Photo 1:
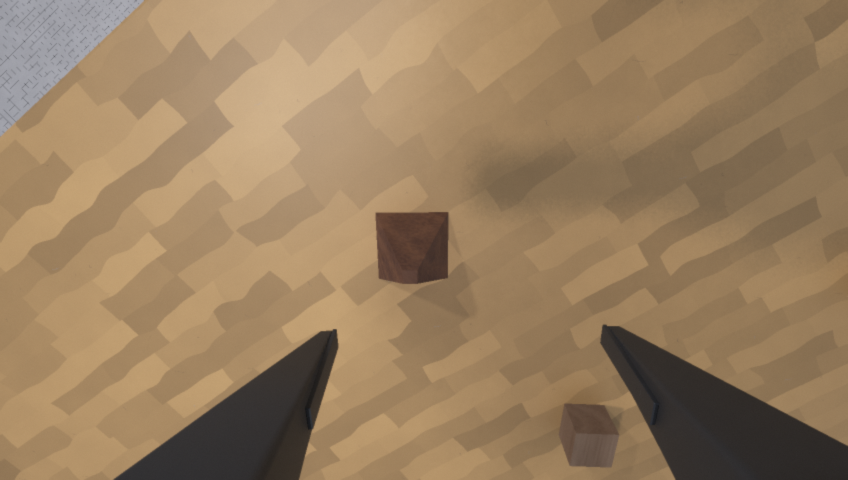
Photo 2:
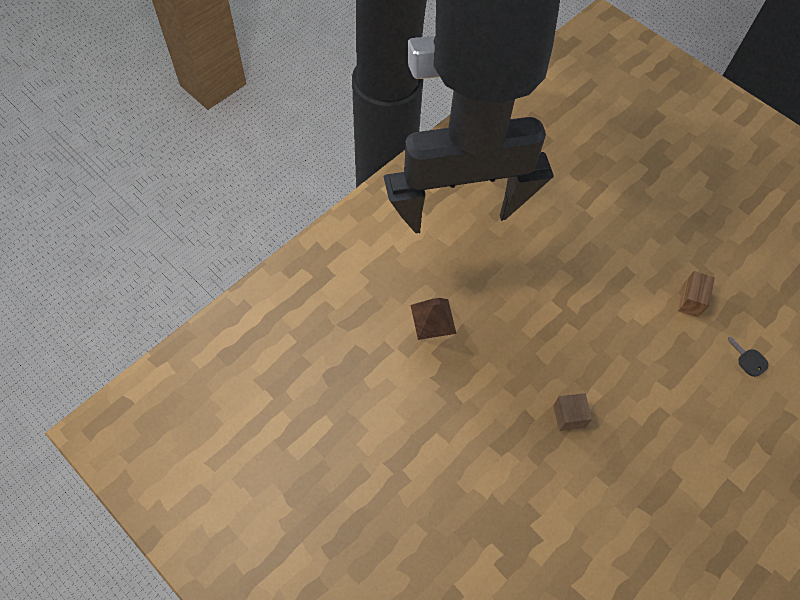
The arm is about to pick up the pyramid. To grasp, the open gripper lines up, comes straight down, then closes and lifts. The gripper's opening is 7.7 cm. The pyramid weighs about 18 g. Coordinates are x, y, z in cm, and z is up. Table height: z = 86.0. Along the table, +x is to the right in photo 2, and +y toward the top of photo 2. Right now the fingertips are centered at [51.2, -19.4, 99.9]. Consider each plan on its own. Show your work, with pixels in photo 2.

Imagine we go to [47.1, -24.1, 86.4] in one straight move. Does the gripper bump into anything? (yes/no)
Path of the gripper's tip: [460, 224] to [409, 331]
Height above the table: 13.9 cm to 0.4 cm
After 13.6 cm, a finger hits the pyramid at [448, 315].
Answer: yes

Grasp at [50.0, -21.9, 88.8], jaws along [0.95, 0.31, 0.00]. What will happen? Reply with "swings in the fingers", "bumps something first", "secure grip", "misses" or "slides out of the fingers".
Open fingertips: [404, 313] and [473, 293]
Their height above the table: 2.8 cm
Way in: clear.
The fingers overlap it by 1.4 cm from their tips.
Width at the pads: 1.9 cm
Once gripped, the pads press on it about 25° from head-on.
Weight: about 18 g
Center of mass: [434, 314], 0.4 cm horizontally from the middle of where it's gripped
The pads can hold that.
Answer: secure grip

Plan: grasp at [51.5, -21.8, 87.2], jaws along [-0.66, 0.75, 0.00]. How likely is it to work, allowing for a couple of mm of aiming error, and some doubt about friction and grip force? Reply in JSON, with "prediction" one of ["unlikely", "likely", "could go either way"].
Open fingertips: [427, 284] and [476, 333]
Their height above the table: 1.2 cm
Way in: clear.
The fingers overlap it by 1.0 cm from their tips.
They meet a corner or a slope.
That's too steep for friction to hold.
Answer: {"prediction": "unlikely"}

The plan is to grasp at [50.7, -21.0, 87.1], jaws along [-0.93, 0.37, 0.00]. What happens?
Open fingertips: [410, 290] and [478, 314]
Their height above the table: 1.1 cm
Way in: clear.
The fingers overlap it by 1.3 cm from their tips.
They meet a corner or a slope.
That's too steep for friction to hold.
Answer: It slips out as the fingers close.

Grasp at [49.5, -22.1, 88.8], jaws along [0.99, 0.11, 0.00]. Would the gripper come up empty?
Open fingertips: [397, 308] and [470, 301]
Their height above the table: 2.8 cm
Way in: clear.
The fingers overlap it by 1.4 cm from their tips.
Width at the pads: 1.8 cm
Once gripped, the pads press on it about 25° from head-on.
Weight: about 18 g
Center of mass: [434, 314], 0.3 cm horizontally from the middle of where it's gripped
The pads can hold that.
Answer: No
